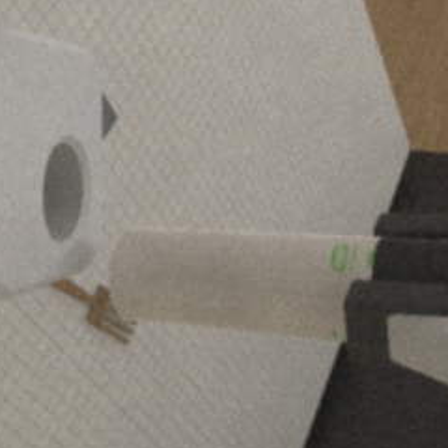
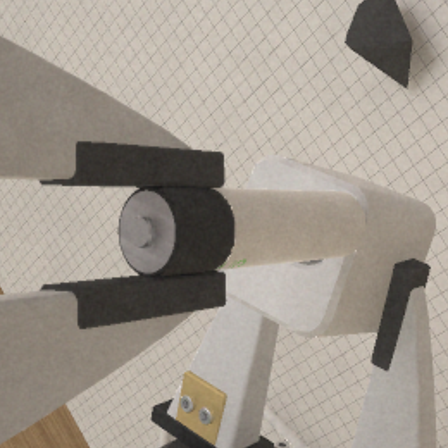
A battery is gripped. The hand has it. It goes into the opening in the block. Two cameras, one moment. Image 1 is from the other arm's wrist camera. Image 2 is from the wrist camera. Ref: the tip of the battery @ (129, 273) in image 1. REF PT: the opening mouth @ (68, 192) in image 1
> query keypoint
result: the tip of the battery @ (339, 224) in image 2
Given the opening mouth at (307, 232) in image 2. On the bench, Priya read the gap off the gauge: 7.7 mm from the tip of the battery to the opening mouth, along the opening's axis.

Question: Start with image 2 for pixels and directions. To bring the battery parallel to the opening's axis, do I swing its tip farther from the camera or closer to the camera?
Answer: farther
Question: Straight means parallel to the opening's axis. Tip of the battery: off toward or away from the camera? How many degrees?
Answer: Toward, 2°
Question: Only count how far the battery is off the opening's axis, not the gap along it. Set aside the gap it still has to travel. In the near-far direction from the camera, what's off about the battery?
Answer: It's too near the camera.
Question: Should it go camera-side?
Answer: No.
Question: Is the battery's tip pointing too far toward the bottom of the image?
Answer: No
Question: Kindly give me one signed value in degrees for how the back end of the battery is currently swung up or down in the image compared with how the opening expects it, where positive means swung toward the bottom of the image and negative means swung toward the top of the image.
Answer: +7°
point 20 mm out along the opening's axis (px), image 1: (196, 195)
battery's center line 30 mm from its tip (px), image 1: (321, 286)
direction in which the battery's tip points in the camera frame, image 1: [-0.90, 0.01, 0.43]
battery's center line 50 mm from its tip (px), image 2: (146, 231)
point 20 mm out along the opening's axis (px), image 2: (250, 224)
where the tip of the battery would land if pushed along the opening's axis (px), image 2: (358, 227)
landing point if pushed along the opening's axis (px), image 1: (84, 270)
